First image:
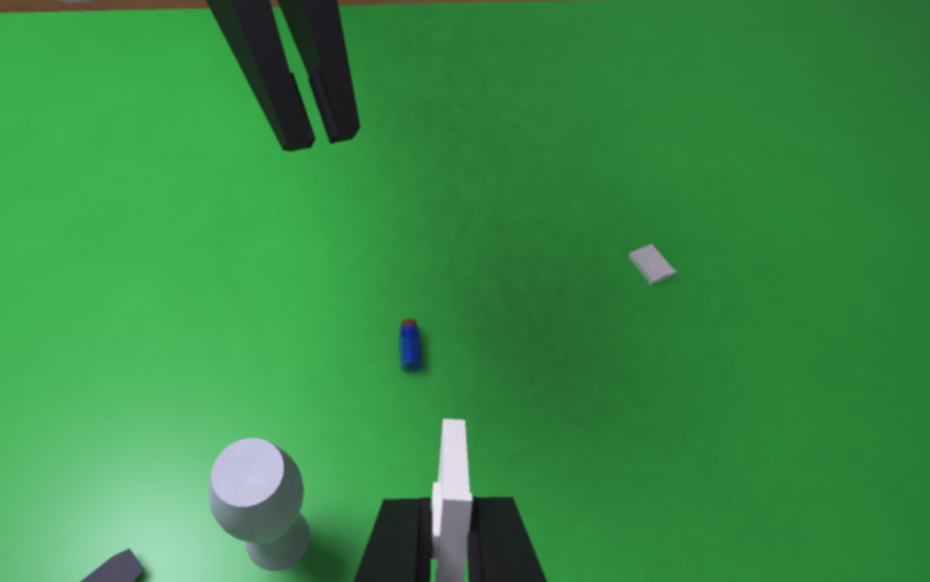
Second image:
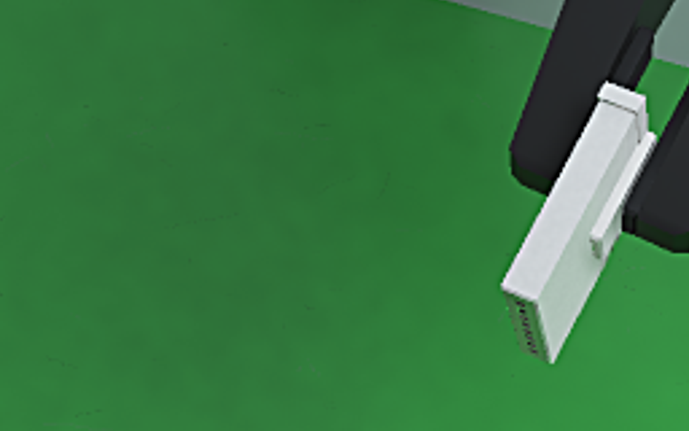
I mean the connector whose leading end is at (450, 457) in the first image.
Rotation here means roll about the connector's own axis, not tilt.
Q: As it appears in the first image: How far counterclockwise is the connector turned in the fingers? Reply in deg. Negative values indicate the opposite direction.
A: -5
